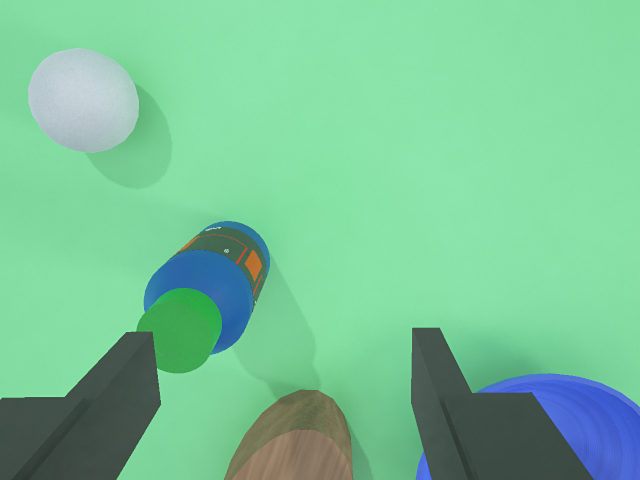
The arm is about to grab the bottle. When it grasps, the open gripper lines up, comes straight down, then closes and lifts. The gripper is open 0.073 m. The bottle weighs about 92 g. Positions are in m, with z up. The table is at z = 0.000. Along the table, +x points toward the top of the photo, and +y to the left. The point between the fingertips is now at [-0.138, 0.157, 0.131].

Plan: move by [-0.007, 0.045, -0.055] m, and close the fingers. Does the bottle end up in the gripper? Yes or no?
Yes

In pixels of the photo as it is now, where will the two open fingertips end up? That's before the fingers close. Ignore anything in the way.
[98, 313] and [277, 310]
